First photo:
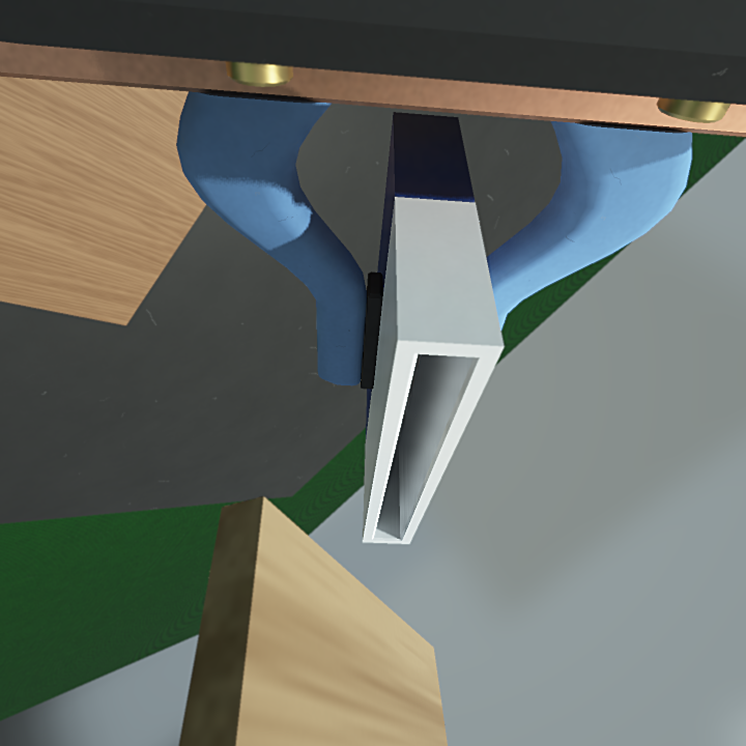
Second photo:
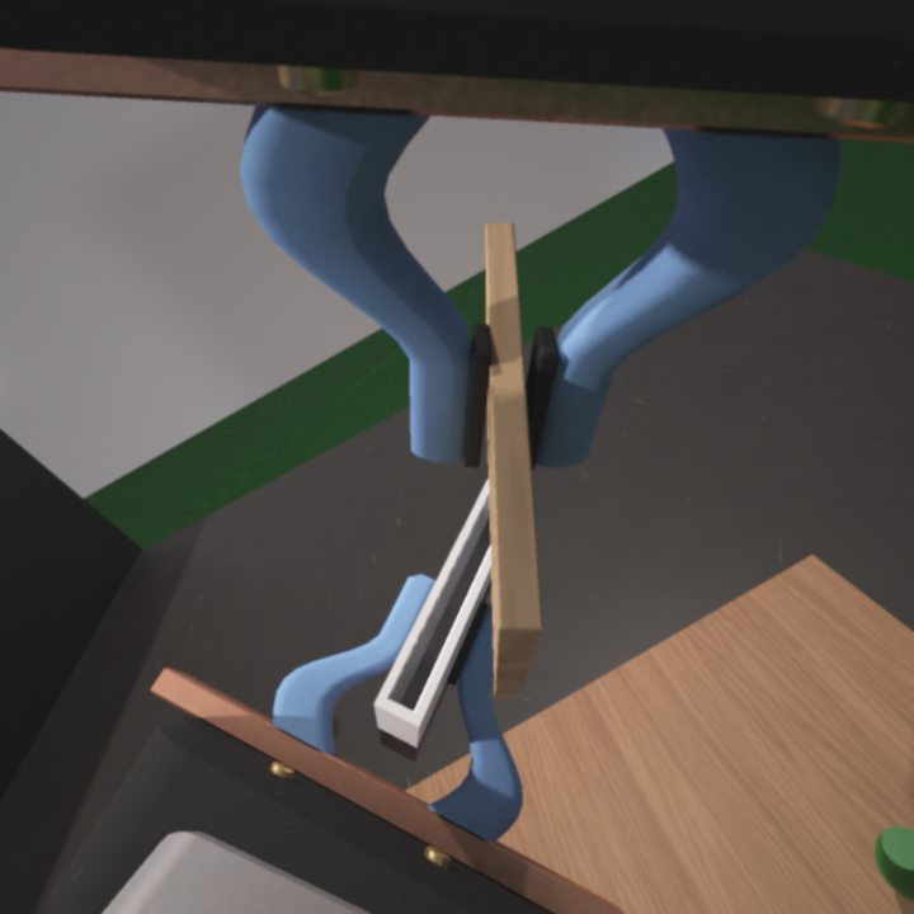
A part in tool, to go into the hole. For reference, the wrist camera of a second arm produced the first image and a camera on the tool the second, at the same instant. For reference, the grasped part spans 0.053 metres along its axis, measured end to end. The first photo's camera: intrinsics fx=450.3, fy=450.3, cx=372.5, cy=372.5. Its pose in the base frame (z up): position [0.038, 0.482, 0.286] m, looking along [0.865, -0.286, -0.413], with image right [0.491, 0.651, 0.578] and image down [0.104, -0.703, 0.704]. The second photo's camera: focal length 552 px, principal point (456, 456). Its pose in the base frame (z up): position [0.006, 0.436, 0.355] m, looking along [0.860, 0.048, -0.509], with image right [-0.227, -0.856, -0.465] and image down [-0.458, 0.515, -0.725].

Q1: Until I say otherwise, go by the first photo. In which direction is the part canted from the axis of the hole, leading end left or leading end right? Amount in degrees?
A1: 5° left

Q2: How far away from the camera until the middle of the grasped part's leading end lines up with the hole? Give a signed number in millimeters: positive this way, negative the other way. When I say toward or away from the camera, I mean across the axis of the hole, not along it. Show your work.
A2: The first photo: leading end at (362, 599), hole at (405, 482)
The second photo: leading end at (500, 543), hole at (463, 575)
Let g be the gap along the axis, d the offset away from the first photo's camera, and s the offset to the right in the first photo
s ≈ -6.0 mm
In the first photo it looks 14.9 mm out along the axis: 0.92 g + 0.38 d + 0.02 s = 14.9
In the second photo it looks 7.7 mm out along the axis: 0.42 g + 0.9 d + 0.12 s = 7.7
Solving: g = 15.4 mm, d = 2.2 mm
Answer: -2.2

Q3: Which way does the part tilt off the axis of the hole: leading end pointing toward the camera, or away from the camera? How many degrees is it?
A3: 8° away

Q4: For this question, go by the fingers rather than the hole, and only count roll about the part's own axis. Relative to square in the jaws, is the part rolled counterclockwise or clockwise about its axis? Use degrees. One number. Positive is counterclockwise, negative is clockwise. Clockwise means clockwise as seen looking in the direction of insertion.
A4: 1

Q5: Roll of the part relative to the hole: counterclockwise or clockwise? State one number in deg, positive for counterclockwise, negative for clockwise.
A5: 24
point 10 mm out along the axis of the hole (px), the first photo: (407, 552)
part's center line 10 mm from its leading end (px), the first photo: (367, 690)
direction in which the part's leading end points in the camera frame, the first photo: [-0.07, -0.71, 0.70]
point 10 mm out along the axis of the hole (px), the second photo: (467, 555)
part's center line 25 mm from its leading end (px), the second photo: (503, 487)
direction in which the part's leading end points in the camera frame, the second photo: [0.05, 0.51, 0.86]
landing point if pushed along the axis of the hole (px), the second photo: (491, 575)
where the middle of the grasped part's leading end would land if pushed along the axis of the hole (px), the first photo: (365, 487)

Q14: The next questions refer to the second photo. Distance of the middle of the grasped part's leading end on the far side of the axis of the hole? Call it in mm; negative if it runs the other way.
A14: 1.7

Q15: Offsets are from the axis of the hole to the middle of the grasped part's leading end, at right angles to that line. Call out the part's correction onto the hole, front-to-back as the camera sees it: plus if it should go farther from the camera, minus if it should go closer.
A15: -1.7 mm
